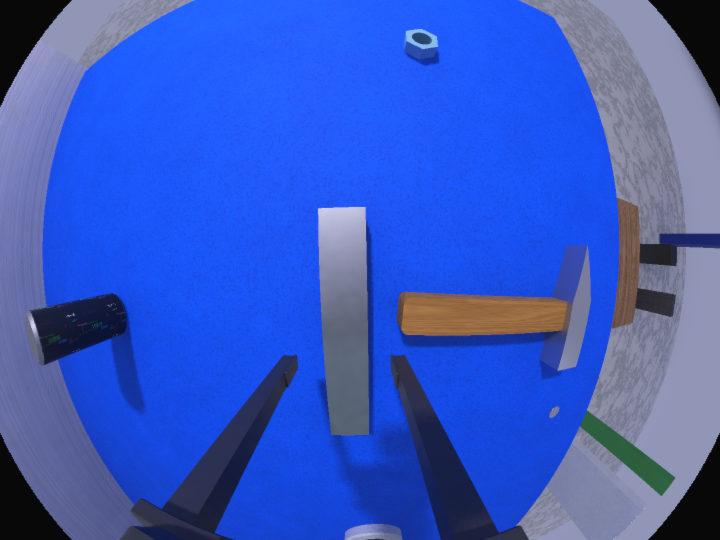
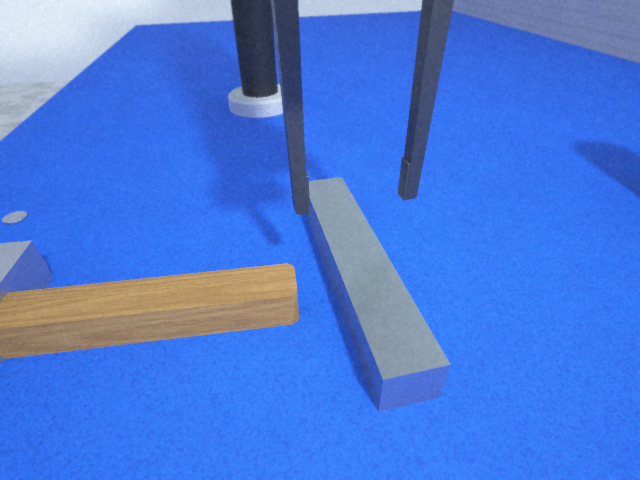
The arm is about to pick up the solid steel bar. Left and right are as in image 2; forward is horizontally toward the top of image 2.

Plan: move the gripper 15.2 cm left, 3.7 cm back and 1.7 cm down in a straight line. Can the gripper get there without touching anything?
Yes
